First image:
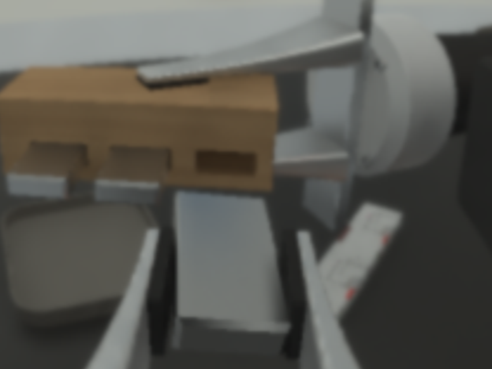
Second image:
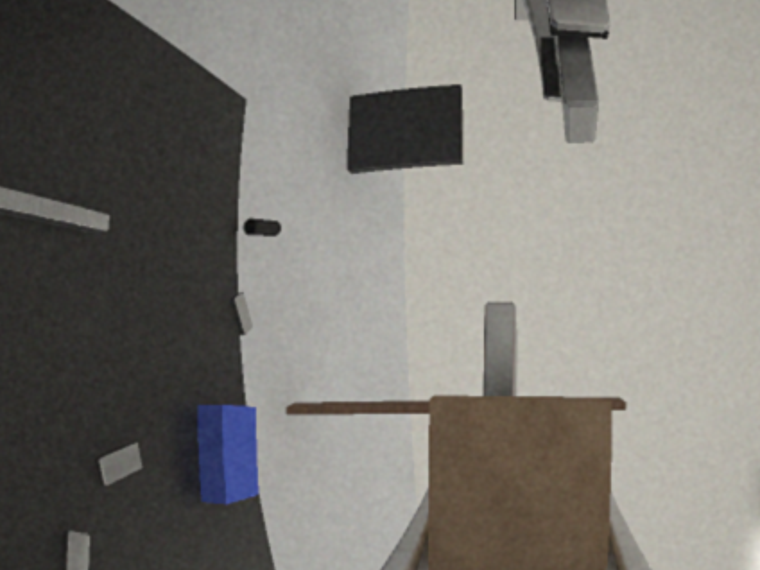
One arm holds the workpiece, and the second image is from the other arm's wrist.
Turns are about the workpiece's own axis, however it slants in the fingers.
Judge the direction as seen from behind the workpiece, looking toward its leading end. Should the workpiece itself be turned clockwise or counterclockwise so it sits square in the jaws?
counterclockwise
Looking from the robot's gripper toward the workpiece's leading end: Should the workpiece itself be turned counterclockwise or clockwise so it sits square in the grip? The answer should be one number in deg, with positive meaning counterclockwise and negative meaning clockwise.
8
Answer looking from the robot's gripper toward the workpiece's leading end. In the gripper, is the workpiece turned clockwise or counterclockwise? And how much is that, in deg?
8 degrees clockwise
